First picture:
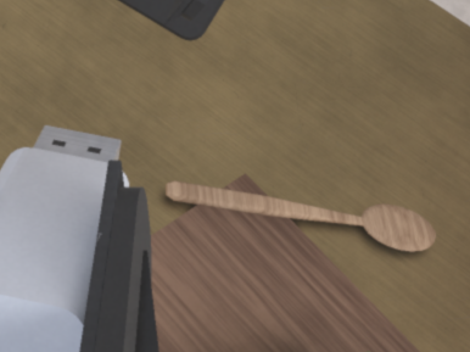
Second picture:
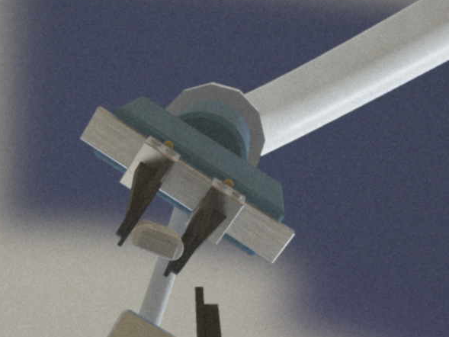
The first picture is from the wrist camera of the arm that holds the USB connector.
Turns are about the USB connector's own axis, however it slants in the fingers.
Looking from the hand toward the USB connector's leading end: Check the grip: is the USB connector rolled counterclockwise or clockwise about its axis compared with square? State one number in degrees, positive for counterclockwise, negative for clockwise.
-12.7
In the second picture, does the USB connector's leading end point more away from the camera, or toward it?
toward
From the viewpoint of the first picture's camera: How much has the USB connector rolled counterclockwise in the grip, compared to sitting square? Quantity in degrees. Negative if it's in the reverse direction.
-12.7
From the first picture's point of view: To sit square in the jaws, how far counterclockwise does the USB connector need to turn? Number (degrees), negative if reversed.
12.7
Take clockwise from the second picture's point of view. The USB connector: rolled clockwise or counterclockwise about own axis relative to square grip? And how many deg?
12.7 deg counterclockwise
